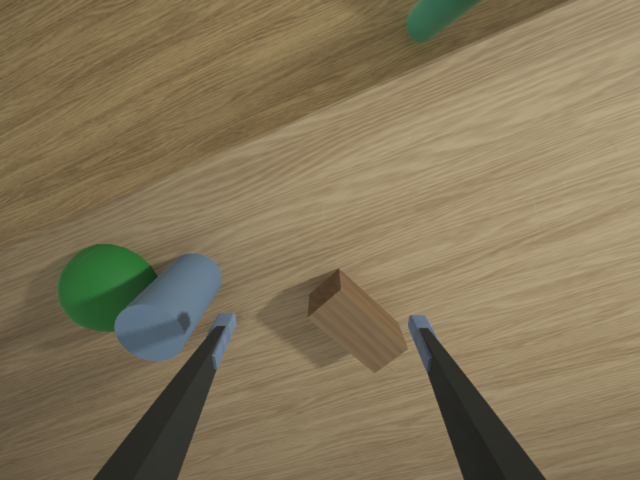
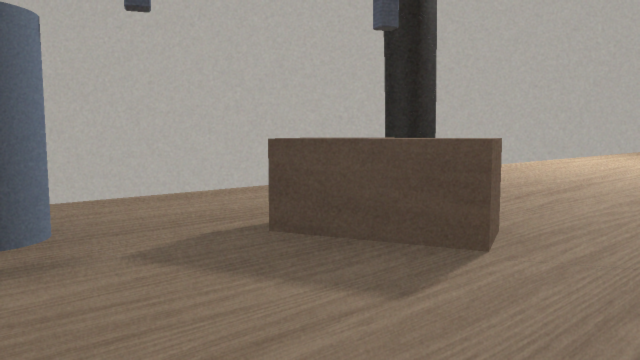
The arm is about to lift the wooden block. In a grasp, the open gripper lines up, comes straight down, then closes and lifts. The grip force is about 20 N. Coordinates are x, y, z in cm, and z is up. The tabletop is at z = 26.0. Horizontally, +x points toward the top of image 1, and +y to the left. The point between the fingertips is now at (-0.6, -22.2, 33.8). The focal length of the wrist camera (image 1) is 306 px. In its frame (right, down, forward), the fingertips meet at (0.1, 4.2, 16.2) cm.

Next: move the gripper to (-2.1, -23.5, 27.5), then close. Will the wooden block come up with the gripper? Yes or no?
No

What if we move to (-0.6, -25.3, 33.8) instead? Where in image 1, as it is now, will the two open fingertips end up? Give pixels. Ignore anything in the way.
(295, 319) and (468, 321)

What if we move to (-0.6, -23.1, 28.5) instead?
(270, 272) and (402, 273)

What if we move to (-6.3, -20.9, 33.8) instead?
(224, 397) and (376, 399)

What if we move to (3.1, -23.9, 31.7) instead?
(271, 239) and (437, 241)
